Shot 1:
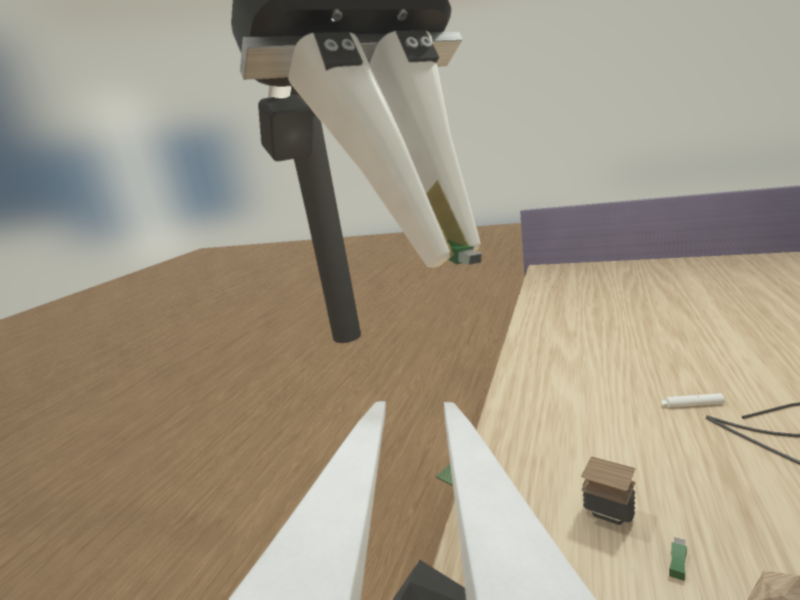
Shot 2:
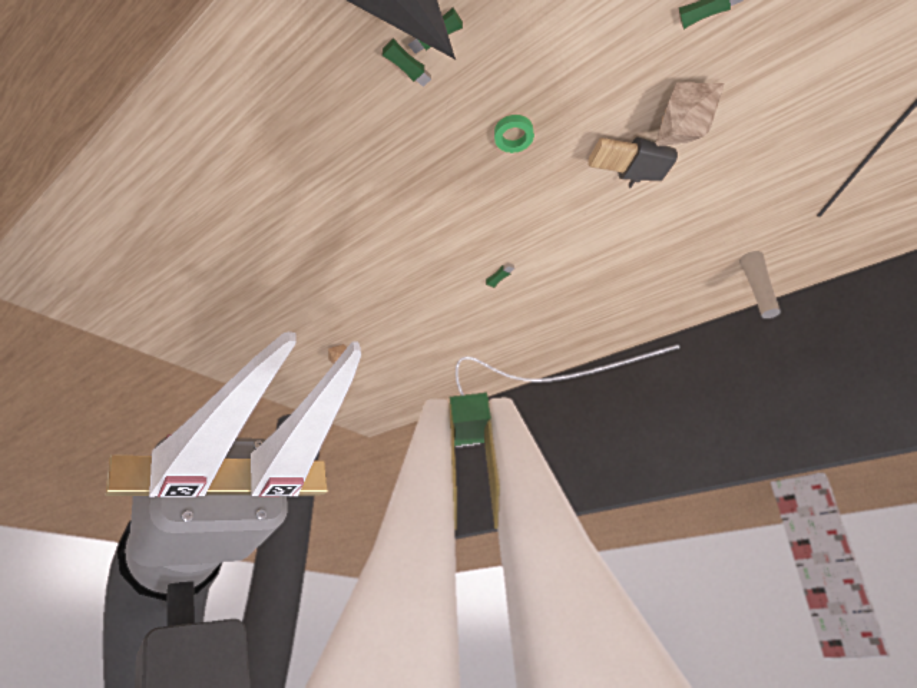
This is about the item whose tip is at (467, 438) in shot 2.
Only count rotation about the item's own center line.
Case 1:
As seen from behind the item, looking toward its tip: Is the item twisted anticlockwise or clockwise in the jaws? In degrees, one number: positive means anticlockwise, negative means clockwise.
+6
